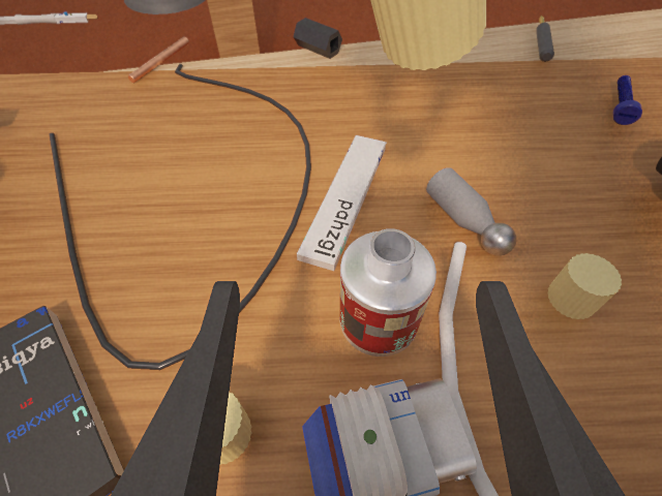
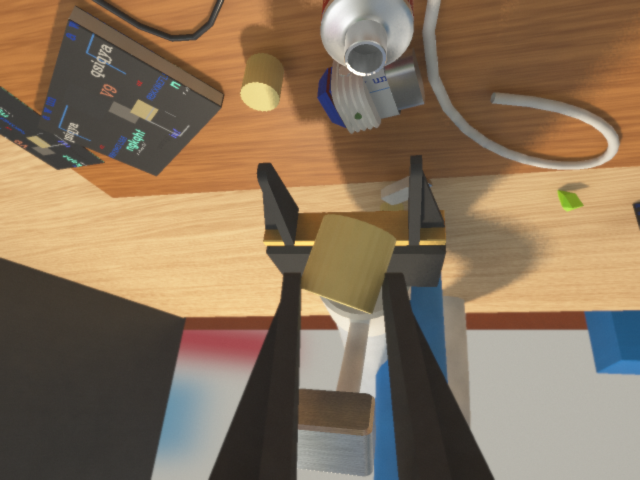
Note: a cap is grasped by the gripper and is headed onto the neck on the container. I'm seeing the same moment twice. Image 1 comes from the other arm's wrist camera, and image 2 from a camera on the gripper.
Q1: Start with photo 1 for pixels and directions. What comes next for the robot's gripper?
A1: Swing the cap's rear end 15° right and 15° farther from the camera, pivoting on its leading end. Move the cap 4 mm closer to the camera. Then push it straight on.
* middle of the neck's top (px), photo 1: [392, 245]
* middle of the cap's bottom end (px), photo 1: [432, 31]
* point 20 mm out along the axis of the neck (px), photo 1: [399, 207]
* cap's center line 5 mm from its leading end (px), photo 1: [429, 10]
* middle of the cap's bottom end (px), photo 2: [359, 229]
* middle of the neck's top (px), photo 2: [365, 59]
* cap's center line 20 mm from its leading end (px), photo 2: [336, 296]
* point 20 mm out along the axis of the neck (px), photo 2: [363, 101]
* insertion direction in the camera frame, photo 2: [0.08, -0.91, 0.40]
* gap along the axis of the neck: 71 mm
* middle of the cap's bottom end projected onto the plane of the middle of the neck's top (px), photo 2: [366, 49]
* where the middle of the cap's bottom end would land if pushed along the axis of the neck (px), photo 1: [393, 236]
